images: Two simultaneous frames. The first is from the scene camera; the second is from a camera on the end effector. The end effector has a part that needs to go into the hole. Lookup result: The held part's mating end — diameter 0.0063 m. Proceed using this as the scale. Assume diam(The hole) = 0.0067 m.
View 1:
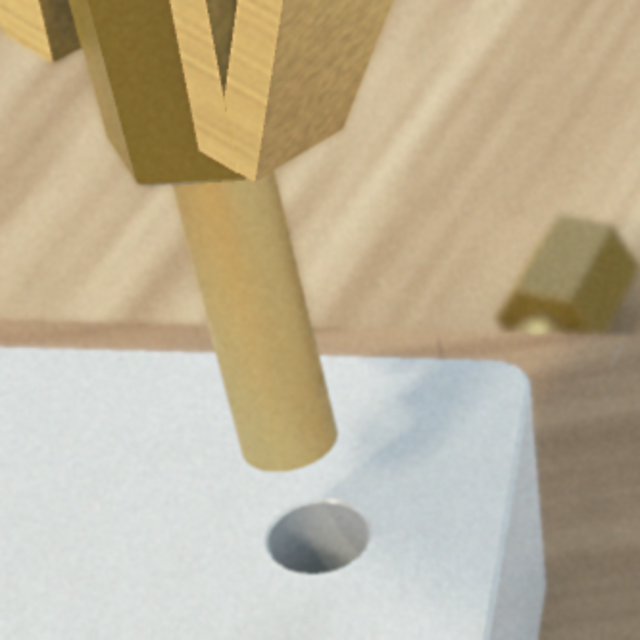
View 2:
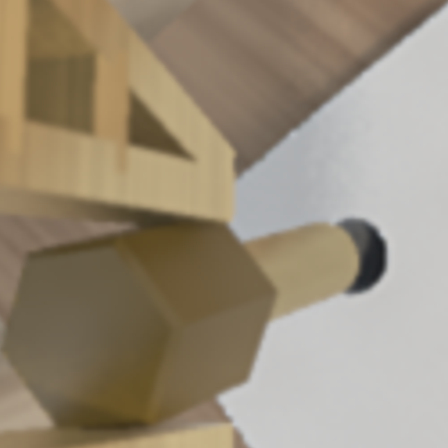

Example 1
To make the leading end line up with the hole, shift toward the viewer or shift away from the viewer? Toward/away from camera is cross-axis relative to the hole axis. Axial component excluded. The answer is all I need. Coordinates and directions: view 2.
away
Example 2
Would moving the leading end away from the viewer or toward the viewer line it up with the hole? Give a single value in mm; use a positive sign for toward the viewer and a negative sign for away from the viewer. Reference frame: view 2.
-1
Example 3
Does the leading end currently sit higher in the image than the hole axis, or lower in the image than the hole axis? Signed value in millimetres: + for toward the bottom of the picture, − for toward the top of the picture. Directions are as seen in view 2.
0
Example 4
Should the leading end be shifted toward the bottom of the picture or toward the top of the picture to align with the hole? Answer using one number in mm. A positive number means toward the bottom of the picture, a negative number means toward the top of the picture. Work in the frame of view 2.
0
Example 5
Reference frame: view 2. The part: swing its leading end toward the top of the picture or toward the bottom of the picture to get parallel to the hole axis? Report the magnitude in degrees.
down, 8°
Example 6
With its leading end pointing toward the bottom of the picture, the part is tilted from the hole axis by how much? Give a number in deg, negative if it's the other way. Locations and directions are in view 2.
-8
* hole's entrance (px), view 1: [318, 535]
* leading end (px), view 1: [289, 441]
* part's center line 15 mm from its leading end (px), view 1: [241, 248]
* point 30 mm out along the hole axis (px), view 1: [267, 176]
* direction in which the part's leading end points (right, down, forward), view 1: [0.14, 0.84, 0.53]
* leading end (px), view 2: [322, 260]
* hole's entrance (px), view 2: [350, 256]
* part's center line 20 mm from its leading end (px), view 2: [214, 295]
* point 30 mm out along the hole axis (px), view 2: [196, 247]
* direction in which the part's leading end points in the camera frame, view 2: [0.30, -0.21, 0.93]
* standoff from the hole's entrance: 9 mm
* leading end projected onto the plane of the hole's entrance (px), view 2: [359, 262]
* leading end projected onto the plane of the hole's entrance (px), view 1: [303, 539]
